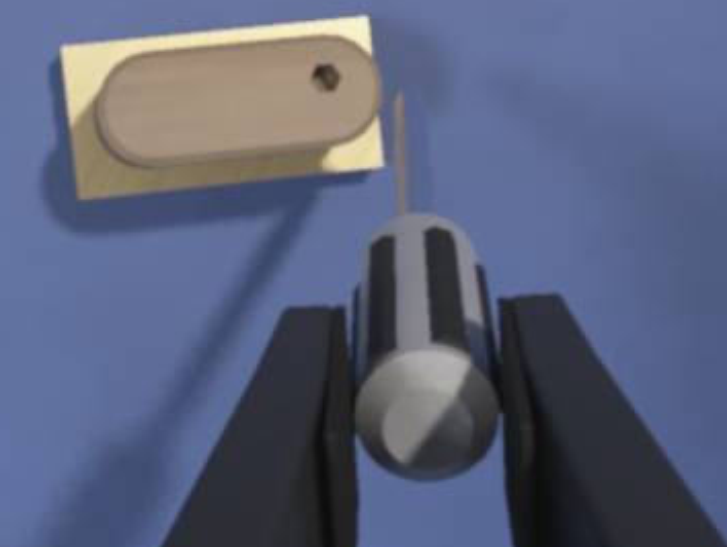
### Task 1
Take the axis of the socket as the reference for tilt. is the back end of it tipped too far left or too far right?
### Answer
left

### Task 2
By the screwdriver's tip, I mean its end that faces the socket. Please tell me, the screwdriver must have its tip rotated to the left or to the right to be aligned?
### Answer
To the left.

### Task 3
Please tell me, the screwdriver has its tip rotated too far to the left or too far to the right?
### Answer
Too far to the right.

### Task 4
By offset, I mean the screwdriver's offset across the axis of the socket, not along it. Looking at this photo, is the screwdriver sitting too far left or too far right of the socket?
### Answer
It's sitting too far right.

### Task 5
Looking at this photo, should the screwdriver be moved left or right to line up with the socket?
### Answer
It should be moved left.

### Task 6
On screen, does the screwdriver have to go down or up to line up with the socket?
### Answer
Up

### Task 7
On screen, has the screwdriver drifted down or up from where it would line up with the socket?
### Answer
Down

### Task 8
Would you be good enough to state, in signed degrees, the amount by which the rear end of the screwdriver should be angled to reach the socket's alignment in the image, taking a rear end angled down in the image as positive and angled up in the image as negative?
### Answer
-18°

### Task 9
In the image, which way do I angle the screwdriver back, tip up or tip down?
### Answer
Tip down
